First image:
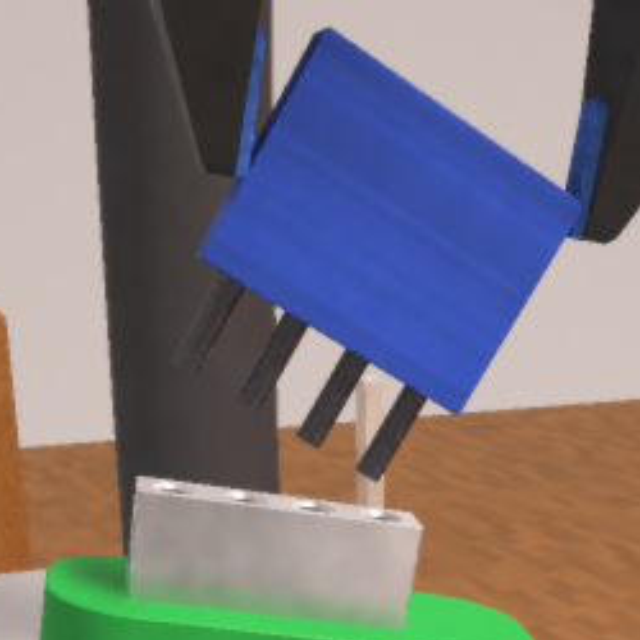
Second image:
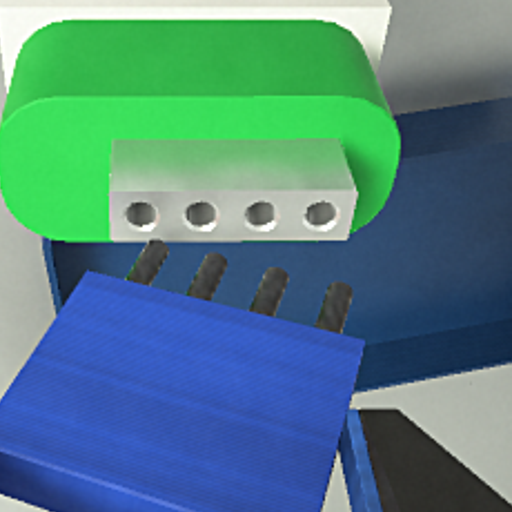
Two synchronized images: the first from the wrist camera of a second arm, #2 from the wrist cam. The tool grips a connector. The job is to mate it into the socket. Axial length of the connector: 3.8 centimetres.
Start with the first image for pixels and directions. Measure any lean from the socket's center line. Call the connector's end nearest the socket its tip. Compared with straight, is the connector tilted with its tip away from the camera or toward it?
It's tilted with its tip toward the camera.
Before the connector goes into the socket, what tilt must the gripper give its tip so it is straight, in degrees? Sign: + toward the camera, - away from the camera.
-3°
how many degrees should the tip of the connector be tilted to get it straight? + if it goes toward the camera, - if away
-3°
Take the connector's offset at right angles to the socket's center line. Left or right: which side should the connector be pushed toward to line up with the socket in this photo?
right
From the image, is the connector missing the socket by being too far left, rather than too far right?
Yes
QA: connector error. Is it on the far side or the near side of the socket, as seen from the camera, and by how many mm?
Far side, 2 mm
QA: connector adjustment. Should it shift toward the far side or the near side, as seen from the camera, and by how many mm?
Near side, 2 mm
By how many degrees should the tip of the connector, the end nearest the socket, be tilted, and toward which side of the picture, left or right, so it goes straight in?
22° to the right
